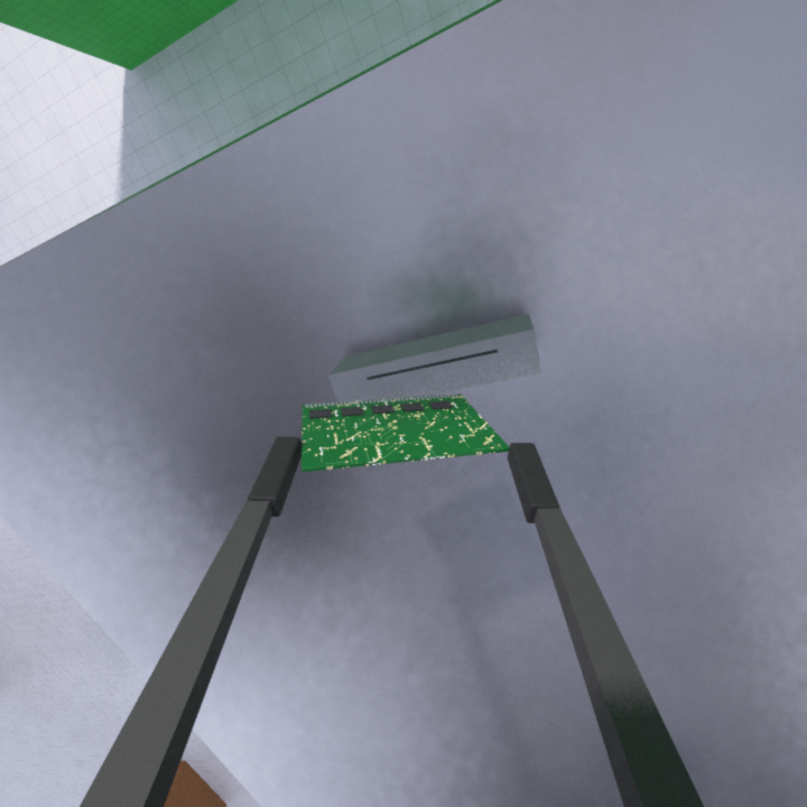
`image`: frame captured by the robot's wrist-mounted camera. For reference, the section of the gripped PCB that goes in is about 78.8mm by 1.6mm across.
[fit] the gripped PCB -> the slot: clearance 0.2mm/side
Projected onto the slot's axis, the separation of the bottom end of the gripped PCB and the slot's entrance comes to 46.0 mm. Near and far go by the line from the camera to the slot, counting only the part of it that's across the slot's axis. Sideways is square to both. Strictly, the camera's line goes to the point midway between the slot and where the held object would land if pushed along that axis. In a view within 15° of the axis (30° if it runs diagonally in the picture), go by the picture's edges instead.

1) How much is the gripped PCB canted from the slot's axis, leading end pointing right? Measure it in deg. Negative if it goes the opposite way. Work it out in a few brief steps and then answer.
Leading end at (384, 400)
50 mm back along its center line: (406, 449)
If it were straight, that would be at (357, 455)
The difference has a component of 43.6 px right
At about 2.59 px/mm, that's 43.6 / 2.59 = 16.8 mm
Its rear end leans asin(16.8 / 50) = 20° that way, so its leading end points left
So: -20
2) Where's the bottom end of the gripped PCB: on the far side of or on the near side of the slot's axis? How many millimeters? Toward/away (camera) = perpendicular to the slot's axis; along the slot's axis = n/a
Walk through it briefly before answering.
Leading end at (384, 400), slot at (429, 365)
Gap along the axis ≈ 46.0 mm
Pushed straight in, it lands at (401, 367)
Its miss has a component of 12.7 px to the far side
Scale that way ≈ 1.58 px/mm
Offset = 12.7 / 1.58 = 8.0 mm
So: far side, 8.0 mm
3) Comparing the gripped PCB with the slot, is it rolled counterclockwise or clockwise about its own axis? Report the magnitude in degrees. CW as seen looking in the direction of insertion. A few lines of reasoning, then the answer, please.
Across its leading end, its midline runs from (306, 405) to (457, 395)
Matched to the slot, that would run from (311, 426) to (455, 374)
So it's rolled about 18° clockwise
So: clockwise, 18 degrees
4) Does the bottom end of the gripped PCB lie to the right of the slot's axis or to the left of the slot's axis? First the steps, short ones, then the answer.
Leading end at (384, 400), slot at (429, 365)
Gap along the axis ≈ 46.0 mm
Pushed straight in, it lands at (401, 367)
Its miss has a component of 25.1 px left
Scale that way ≈ 1.71 px/mm
Offset = 25.1 / 1.71 = 14.7 mm
So: left
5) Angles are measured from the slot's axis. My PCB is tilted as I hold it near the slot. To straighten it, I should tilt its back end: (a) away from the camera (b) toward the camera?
a
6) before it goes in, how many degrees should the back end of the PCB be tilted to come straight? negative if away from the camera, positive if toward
-11°
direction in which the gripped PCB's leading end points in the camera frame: [-0.22, -0.38, 0.90]
